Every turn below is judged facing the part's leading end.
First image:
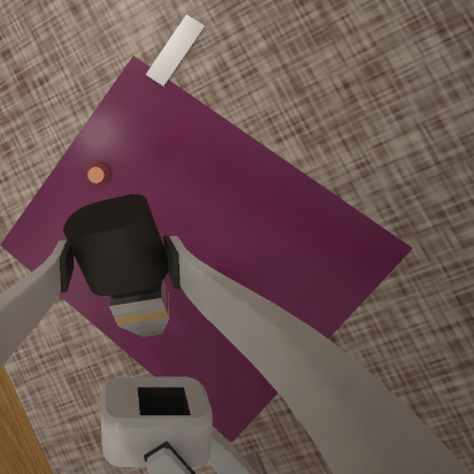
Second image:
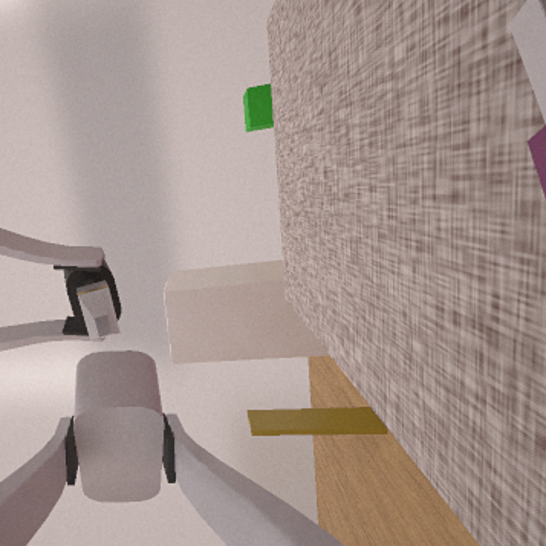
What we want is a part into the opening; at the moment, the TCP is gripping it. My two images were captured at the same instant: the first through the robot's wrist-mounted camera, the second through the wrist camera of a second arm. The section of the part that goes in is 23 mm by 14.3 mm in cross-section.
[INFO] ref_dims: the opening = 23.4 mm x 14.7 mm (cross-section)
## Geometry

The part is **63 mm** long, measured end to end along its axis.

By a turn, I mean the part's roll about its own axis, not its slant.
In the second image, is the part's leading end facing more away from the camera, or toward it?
Toward
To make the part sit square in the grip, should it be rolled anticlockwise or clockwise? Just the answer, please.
Clockwise
